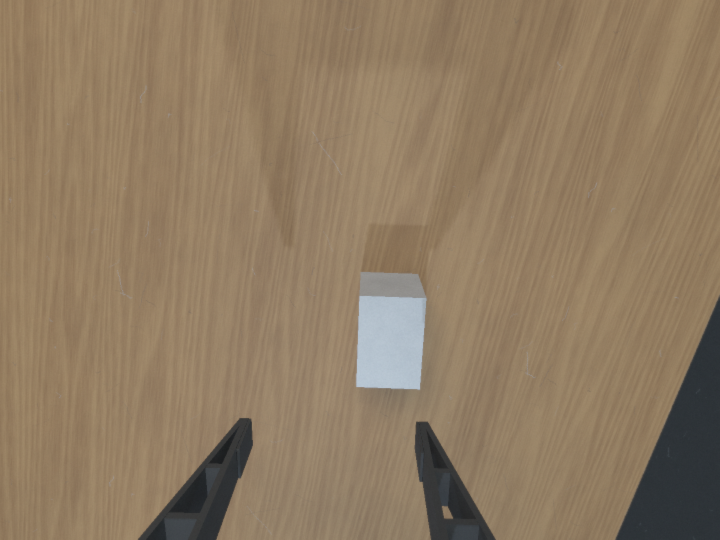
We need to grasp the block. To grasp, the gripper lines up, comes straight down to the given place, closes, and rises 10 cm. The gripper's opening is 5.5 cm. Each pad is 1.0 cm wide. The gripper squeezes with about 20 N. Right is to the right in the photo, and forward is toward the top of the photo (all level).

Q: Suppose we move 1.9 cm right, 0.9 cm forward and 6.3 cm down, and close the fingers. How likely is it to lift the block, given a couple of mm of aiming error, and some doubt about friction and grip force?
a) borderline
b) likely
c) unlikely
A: b

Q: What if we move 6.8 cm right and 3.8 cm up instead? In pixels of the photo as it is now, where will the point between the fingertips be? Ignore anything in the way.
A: (582, 520)

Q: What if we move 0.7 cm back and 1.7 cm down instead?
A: (336, 422)

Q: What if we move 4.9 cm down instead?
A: (341, 366)

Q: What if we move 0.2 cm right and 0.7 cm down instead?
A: (340, 421)

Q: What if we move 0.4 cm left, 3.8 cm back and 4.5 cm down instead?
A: (332, 448)

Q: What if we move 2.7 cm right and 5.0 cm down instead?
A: (402, 366)

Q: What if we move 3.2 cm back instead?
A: (334, 513)

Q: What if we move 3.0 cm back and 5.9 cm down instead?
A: (342, 415)
